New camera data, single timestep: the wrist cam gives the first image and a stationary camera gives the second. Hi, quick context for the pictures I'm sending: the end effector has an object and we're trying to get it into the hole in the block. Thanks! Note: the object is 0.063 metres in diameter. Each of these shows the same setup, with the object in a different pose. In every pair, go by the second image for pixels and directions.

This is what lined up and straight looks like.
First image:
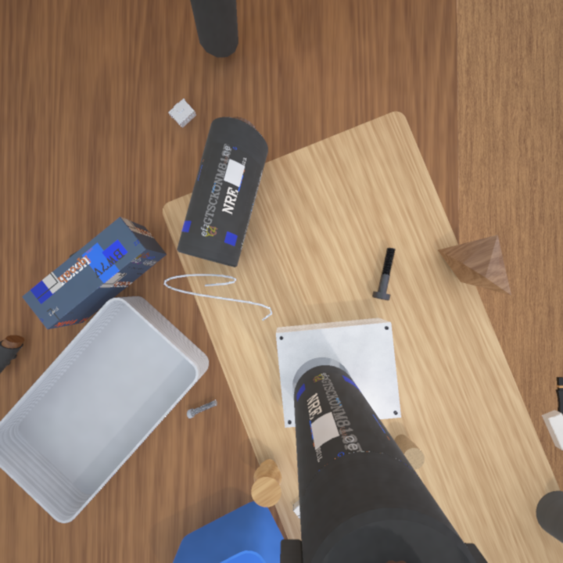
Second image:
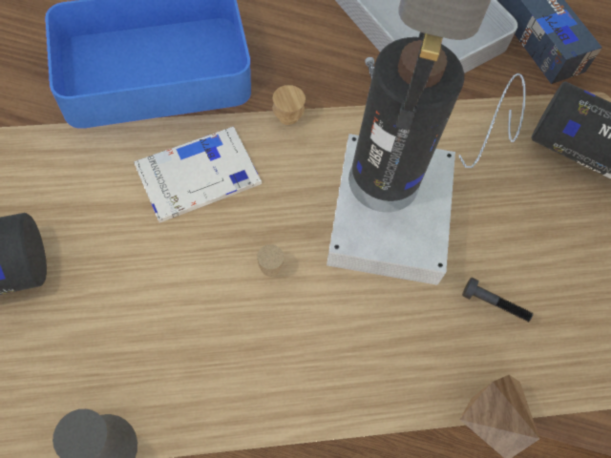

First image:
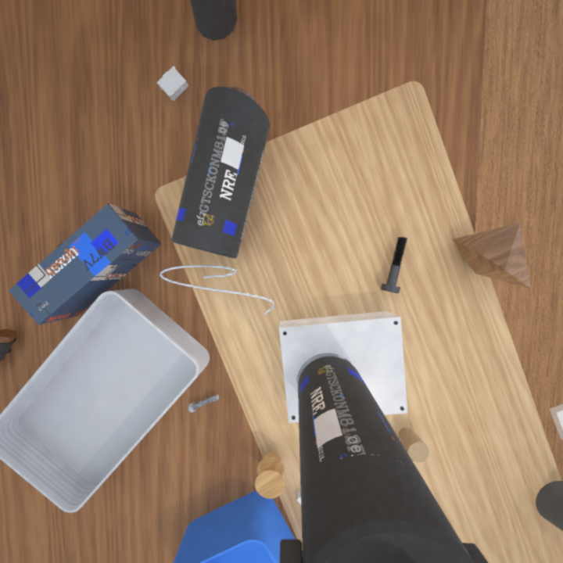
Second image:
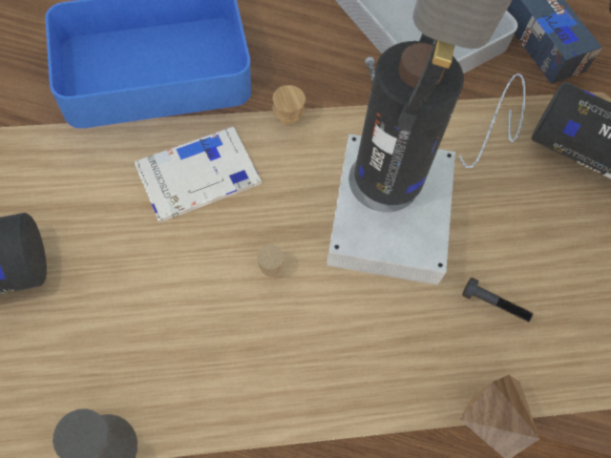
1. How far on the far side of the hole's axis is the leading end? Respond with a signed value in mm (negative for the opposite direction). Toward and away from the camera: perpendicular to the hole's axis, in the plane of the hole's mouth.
0
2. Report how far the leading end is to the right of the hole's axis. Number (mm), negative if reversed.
3
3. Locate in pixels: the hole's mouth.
(384, 180)
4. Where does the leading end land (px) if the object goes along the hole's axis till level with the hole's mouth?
(387, 181)

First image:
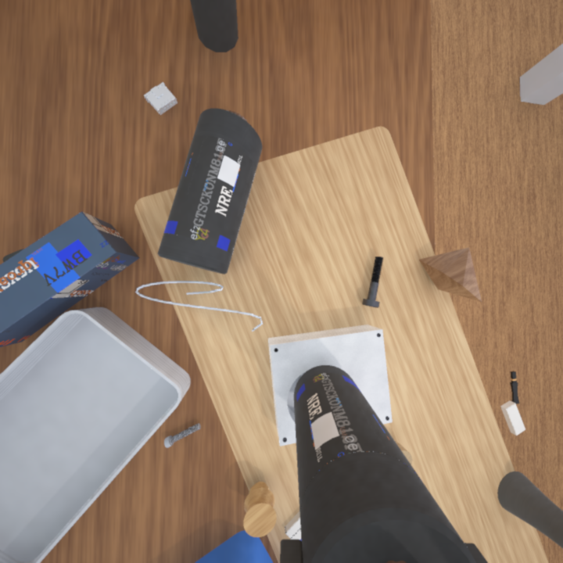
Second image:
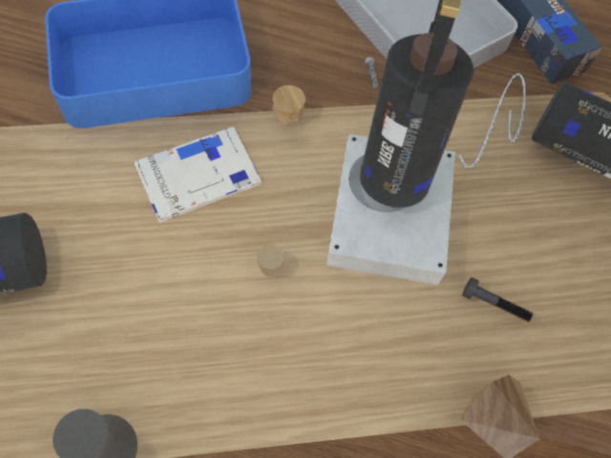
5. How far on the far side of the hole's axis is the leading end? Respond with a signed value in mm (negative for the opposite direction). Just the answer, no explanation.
-3
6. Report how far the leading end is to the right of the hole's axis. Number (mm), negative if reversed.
9
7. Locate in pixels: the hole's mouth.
(384, 180)
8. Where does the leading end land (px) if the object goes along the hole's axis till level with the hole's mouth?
(392, 186)

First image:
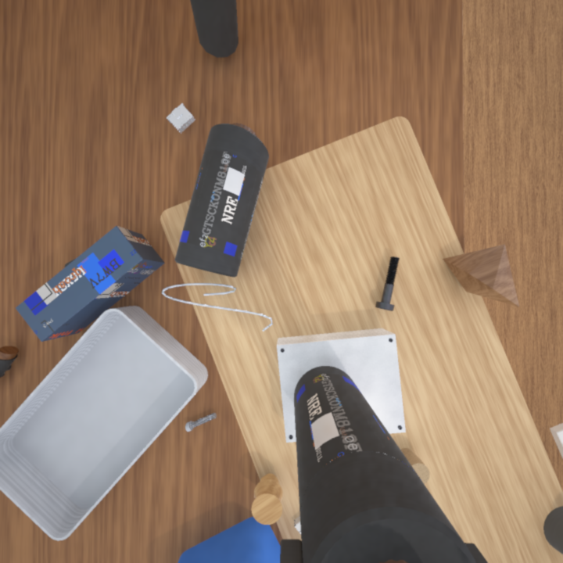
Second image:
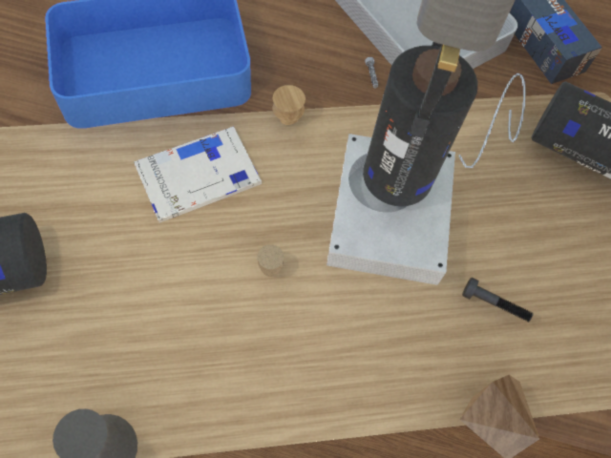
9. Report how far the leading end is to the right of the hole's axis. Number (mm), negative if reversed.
10
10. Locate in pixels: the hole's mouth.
(384, 180)
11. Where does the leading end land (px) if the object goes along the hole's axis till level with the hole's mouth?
(395, 182)

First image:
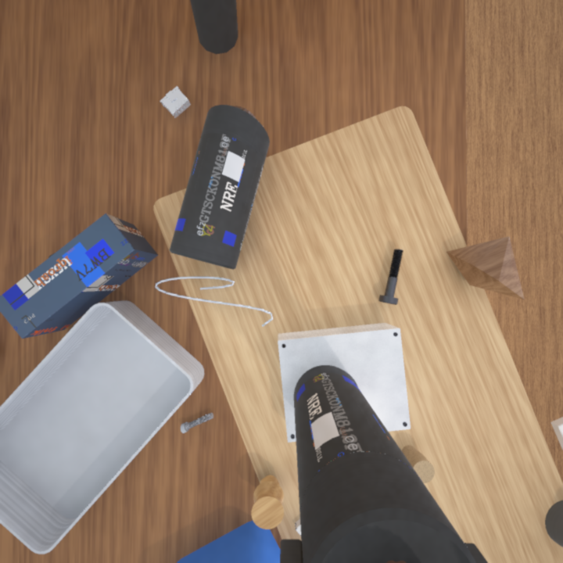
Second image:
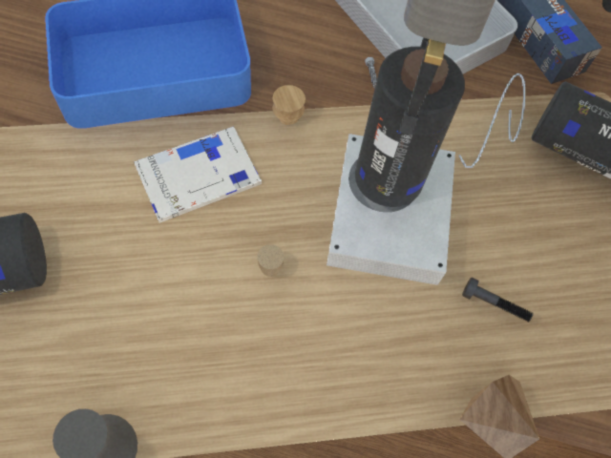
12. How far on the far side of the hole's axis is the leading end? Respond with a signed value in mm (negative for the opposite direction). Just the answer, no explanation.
3
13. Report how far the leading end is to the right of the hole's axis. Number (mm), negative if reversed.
3
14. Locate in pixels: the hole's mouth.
(384, 180)
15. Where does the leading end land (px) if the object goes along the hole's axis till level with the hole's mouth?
(388, 179)
